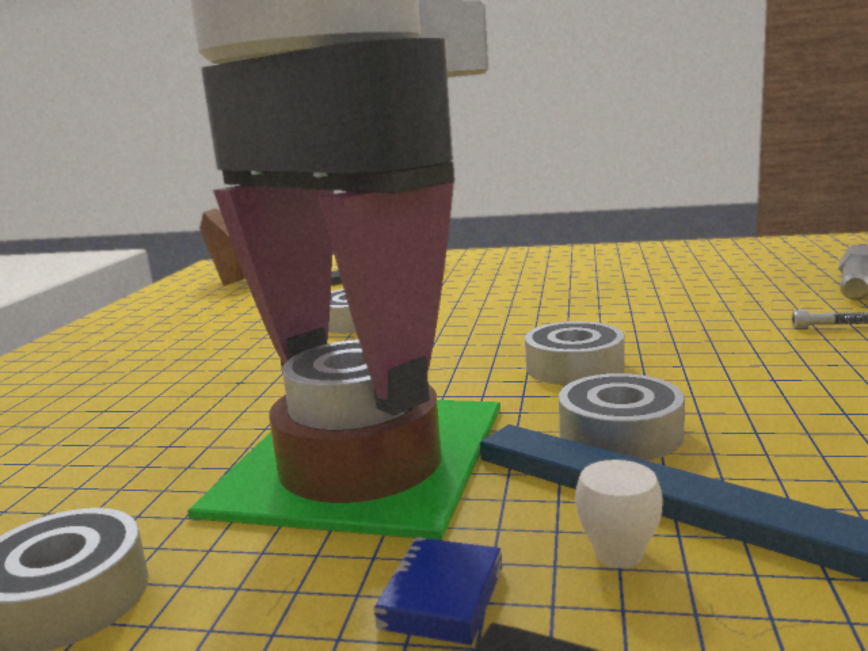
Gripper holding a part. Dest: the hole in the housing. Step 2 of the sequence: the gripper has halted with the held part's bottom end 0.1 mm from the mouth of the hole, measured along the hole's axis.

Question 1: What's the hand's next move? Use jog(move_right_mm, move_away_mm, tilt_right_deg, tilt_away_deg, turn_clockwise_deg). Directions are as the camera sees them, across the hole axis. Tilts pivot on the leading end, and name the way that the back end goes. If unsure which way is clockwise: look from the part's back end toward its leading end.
jog(0.1, 0.0, 0, 0, 0)
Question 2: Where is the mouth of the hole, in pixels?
[353, 402]
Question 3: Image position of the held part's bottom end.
[353, 402]
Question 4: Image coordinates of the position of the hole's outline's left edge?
[288, 410]
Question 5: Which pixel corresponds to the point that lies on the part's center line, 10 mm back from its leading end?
[349, 374]
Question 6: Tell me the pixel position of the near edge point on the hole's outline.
[356, 429]
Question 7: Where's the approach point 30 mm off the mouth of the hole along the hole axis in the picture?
[343, 318]
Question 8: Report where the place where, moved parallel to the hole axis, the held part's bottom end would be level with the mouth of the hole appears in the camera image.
[353, 402]
